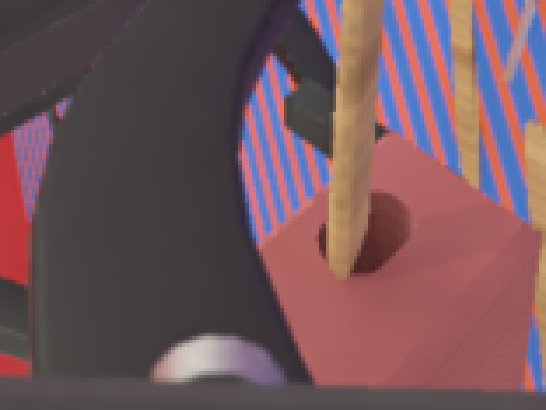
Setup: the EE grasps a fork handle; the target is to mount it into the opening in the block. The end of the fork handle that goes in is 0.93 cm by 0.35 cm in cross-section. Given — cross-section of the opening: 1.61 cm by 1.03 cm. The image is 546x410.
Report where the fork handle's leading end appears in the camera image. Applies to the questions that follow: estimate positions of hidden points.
(345, 262)

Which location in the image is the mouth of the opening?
(366, 230)

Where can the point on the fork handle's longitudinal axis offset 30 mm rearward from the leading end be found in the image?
(358, 79)

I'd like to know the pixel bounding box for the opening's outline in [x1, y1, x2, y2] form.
[317, 190, 413, 275]

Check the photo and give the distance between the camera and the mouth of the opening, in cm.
16.7 cm

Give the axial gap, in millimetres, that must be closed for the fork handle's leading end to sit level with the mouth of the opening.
0.2 mm

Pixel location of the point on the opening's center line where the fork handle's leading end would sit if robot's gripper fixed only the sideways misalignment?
(366, 230)

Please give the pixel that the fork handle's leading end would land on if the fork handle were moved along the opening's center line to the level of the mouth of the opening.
(345, 263)

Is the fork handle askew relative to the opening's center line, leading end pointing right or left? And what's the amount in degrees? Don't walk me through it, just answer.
0 degrees

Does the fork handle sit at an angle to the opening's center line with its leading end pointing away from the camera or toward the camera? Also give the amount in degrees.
0 degrees

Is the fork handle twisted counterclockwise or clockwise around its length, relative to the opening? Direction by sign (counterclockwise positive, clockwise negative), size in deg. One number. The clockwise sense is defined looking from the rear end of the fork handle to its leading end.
17

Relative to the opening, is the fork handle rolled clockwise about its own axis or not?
no

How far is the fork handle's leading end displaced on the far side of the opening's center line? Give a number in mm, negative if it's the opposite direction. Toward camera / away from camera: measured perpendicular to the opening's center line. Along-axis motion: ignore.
-5.9

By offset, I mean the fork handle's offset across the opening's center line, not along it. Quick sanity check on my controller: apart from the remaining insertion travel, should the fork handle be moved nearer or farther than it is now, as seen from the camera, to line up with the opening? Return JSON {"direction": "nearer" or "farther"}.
{"direction": "farther"}
